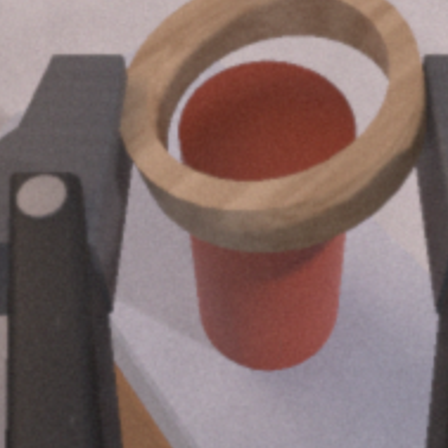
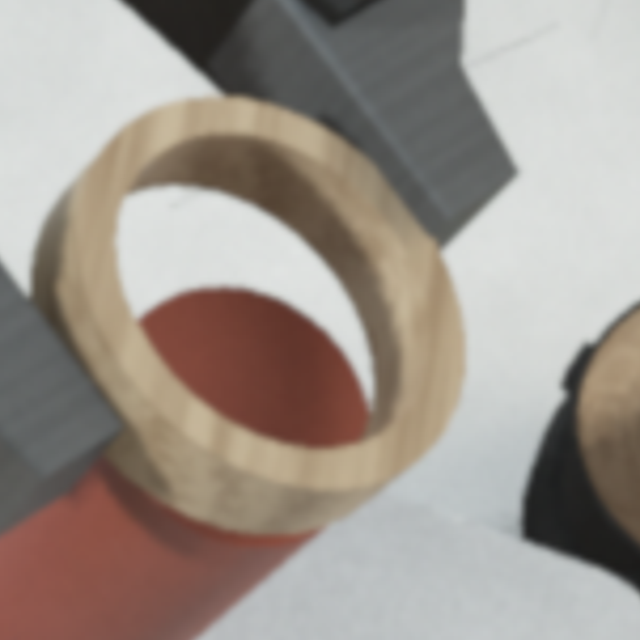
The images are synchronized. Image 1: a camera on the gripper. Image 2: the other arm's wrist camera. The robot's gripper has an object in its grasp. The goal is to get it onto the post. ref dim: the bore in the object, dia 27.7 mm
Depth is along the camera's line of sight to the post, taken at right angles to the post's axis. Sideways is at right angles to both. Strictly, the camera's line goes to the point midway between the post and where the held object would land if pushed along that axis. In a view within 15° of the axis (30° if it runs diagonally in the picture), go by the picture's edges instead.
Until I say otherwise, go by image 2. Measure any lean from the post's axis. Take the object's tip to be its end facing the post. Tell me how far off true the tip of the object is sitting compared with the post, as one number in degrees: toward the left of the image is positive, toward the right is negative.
2°
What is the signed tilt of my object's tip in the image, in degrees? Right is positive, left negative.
-2°
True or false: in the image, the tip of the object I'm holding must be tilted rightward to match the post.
True
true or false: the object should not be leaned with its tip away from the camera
false
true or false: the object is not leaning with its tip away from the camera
true
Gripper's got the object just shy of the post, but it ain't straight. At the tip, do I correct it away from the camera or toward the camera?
Away
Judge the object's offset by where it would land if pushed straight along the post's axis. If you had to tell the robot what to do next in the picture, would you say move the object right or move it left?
I'd say move it right.
